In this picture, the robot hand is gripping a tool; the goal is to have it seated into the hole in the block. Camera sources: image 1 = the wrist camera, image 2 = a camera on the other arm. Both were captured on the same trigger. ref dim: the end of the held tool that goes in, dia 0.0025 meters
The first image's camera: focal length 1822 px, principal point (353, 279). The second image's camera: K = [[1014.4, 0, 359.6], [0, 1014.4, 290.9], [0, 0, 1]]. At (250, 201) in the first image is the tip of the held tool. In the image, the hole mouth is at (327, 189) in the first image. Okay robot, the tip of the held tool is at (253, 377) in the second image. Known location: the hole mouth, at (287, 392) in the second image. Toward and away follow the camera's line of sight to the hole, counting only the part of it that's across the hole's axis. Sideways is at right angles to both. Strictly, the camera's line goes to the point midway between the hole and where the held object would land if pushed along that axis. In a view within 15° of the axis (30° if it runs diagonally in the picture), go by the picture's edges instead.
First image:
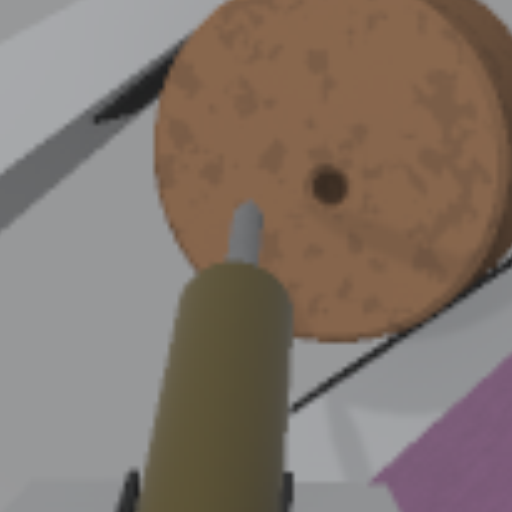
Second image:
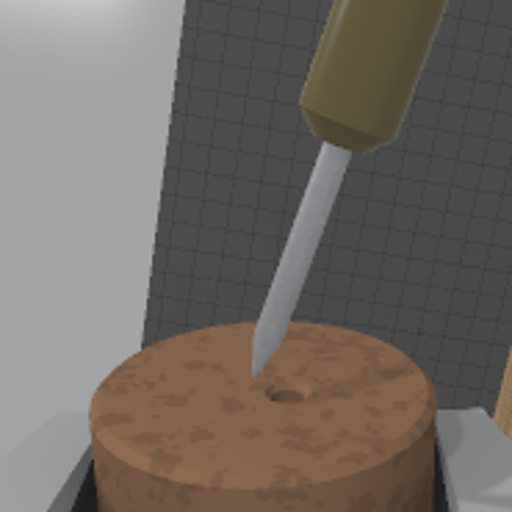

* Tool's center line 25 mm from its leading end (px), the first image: (234, 323)
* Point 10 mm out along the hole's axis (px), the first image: (288, 206)
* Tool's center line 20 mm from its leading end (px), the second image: (332, 160)
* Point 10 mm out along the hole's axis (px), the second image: (285, 292)
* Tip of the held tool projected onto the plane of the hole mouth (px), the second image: (255, 418)
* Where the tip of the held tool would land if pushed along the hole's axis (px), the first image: (266, 195)
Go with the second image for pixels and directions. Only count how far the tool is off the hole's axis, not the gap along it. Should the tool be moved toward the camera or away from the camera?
away from the camera
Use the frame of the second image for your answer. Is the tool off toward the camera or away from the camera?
toward the camera
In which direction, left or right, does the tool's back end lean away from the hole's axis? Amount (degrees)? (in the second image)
21 degrees right
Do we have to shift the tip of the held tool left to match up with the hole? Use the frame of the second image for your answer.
No
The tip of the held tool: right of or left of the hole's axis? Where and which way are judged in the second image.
Left
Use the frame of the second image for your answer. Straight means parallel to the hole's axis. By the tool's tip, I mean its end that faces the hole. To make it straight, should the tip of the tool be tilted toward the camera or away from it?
The tip should be tilted 6° away from the camera.
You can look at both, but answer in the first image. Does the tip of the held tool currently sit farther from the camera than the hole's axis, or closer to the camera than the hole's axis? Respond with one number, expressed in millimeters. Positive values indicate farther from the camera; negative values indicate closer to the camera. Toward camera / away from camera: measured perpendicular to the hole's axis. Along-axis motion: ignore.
5.4
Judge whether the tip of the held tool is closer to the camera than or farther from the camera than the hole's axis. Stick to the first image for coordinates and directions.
Farther
